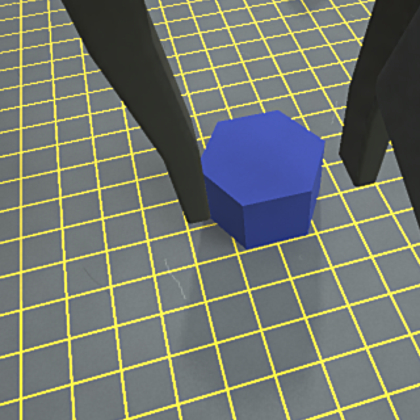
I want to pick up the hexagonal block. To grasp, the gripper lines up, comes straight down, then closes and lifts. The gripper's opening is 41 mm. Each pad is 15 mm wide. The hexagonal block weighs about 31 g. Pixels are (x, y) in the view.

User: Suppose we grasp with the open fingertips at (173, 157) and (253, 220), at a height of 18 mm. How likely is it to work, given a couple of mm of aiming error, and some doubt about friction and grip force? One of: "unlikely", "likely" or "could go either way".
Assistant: could go either way
